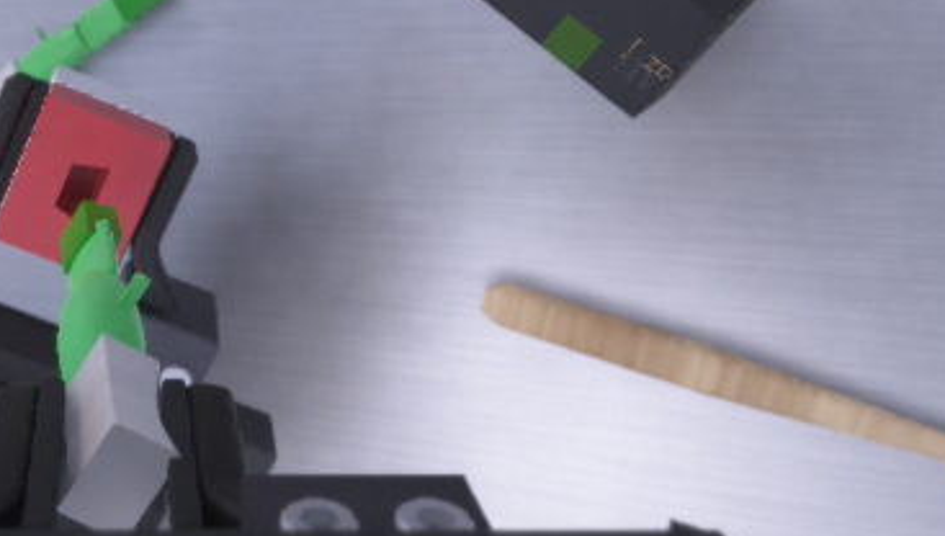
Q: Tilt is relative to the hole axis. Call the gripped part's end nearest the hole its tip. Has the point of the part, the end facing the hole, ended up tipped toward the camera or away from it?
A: Toward the camera
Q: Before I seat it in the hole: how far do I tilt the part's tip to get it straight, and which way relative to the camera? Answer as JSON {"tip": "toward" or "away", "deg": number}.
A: {"tip": "away", "deg": 2}
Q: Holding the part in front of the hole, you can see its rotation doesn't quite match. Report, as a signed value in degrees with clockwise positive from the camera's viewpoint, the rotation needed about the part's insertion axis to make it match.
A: -8 degrees
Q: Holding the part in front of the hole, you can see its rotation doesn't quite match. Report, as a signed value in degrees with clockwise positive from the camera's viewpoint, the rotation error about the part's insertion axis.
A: +8 degrees
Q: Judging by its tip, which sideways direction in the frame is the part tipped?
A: Left
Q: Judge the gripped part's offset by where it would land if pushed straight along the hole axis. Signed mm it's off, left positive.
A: -1.2 mm
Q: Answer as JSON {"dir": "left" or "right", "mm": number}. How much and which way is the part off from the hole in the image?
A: {"dir": "right", "mm": 1.2}
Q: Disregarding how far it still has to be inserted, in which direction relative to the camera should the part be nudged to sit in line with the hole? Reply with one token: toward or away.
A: toward
